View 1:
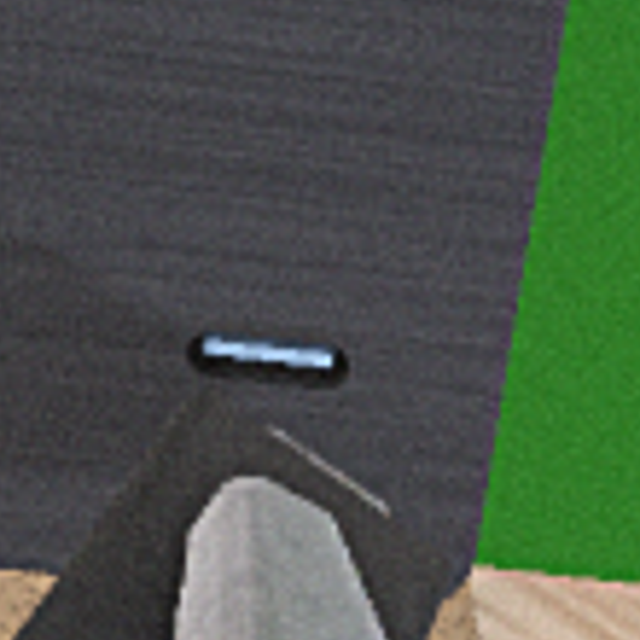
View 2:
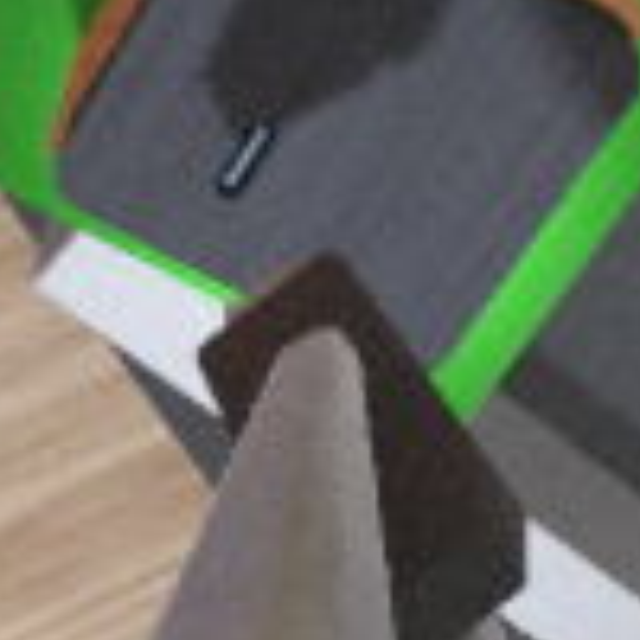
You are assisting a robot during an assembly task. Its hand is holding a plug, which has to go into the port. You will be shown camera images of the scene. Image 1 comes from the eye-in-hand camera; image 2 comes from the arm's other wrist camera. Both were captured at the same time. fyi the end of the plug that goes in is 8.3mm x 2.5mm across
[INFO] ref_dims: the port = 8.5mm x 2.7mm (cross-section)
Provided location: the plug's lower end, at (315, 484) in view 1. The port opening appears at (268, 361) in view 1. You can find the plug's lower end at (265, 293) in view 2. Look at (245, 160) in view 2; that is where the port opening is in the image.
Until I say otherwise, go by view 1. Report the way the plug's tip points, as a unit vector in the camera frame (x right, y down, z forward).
[0.21, -0.25, 0.94]
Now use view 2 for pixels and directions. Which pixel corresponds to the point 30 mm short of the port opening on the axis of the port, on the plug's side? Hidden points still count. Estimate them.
(230, 324)
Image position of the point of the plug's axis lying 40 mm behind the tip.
(411, 546)
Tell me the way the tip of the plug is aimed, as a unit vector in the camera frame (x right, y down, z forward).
[-0.29, -0.36, 0.89]
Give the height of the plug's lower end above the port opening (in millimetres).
17.8 mm
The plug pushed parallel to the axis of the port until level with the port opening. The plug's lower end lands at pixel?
(270, 199)
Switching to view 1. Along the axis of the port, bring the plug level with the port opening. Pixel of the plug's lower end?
(321, 300)
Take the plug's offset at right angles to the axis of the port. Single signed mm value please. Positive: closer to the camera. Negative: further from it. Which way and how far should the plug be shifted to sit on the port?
-3.7
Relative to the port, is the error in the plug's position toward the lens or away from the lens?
Toward the lens
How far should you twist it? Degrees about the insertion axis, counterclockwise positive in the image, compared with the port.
+26
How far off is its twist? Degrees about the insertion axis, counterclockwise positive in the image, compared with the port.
-26
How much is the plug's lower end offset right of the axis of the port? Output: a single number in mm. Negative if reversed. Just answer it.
2.6
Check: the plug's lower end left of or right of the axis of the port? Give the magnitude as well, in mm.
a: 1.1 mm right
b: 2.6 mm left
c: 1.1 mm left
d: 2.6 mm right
d
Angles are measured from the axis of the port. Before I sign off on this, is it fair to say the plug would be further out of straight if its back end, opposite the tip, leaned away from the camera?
No
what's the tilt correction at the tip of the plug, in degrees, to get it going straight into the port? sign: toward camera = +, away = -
+12°
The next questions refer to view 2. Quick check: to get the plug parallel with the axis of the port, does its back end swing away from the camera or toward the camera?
away
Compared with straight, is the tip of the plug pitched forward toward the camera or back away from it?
The tip is pitched back away from the camera.
